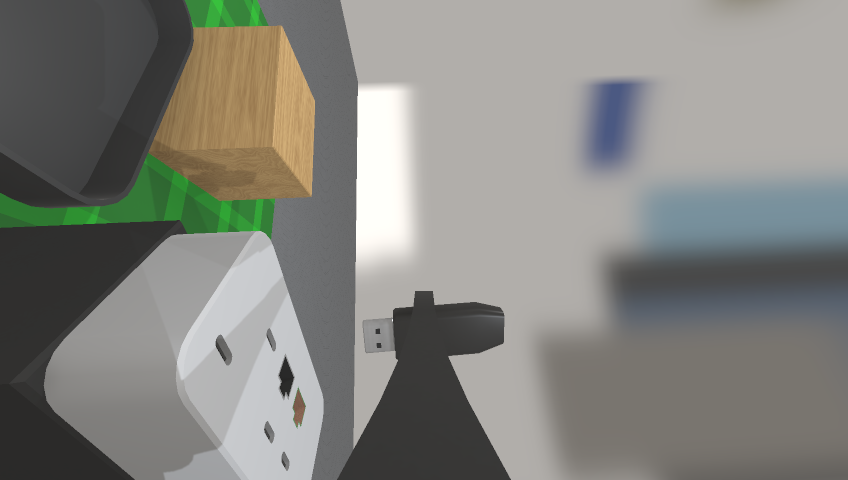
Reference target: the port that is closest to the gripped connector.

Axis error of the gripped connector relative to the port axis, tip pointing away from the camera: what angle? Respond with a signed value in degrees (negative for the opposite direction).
-2

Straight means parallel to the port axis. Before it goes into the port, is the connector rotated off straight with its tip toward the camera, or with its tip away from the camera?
It's rotated with its tip toward the camera.

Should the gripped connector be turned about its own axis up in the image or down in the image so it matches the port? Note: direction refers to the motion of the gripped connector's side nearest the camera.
Down

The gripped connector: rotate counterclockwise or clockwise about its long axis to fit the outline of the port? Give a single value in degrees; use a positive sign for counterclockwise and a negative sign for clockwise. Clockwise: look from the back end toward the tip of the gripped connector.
19

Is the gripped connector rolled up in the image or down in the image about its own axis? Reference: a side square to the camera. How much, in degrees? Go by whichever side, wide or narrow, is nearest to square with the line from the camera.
Down, 30°
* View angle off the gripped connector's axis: 84°
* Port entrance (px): (224, 350)
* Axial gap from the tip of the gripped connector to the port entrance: 31.1 mm

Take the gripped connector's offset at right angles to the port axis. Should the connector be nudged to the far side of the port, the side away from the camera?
No

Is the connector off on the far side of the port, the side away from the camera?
Yes
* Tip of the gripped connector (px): (364, 336)
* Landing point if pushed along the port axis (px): (227, 344)
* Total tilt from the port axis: 2°
